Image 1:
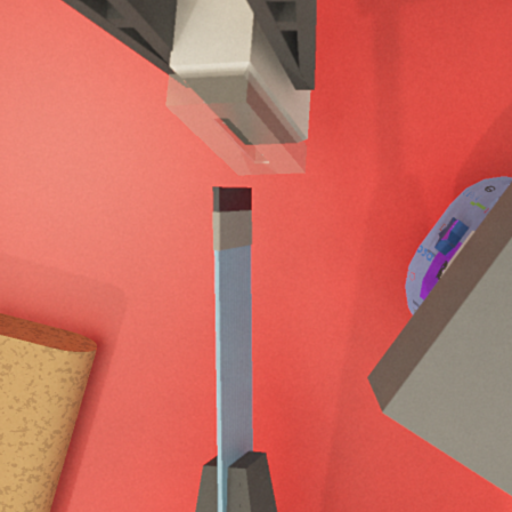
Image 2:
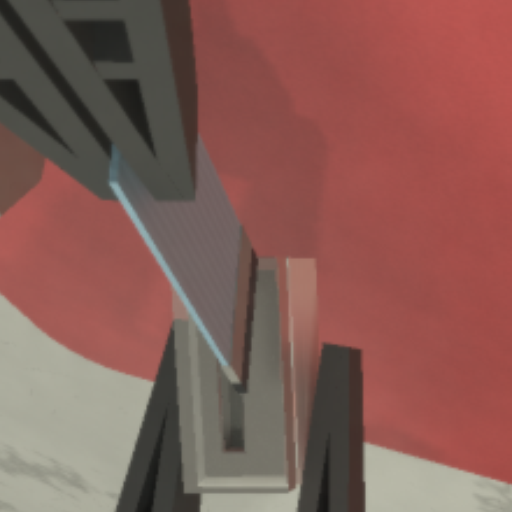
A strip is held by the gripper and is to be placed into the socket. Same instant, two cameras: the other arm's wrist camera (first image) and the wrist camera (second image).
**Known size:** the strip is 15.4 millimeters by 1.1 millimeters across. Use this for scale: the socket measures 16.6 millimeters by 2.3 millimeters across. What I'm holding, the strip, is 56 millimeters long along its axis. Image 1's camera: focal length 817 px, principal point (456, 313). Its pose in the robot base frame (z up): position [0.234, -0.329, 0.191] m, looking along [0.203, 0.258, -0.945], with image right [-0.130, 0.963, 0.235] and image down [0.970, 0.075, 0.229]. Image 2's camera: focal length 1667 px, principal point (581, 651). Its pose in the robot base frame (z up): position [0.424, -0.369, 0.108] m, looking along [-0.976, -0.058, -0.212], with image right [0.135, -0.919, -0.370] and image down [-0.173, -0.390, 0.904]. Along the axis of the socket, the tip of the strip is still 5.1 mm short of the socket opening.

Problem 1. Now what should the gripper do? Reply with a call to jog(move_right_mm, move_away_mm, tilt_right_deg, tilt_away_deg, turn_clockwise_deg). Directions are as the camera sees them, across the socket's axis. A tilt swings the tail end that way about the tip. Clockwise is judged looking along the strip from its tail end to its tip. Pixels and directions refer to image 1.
jog(0.8, -6.9, -5, -20, -3)

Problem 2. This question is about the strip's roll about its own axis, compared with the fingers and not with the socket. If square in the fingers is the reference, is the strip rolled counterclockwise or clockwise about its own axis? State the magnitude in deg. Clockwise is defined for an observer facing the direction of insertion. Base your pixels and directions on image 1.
3.4° clockwise
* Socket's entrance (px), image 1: (242, 142)
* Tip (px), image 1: (233, 186)
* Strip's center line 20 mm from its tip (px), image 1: (234, 306)
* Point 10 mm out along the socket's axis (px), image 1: (237, 202)
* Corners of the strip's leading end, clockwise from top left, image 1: (212, 186), (246, 187), (252, 187), (218, 186)
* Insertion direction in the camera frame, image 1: [0.02, -0.98, 0.21]
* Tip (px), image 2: (247, 325)
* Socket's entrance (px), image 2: (229, 377)
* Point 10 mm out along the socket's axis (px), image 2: (207, 383)
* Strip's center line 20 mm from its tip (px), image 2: (212, 259)
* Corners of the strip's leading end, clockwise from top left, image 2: (248, 258), (258, 259), (247, 393), (237, 393)
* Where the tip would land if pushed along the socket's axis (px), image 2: (258, 324)
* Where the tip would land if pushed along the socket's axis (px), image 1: (235, 158)
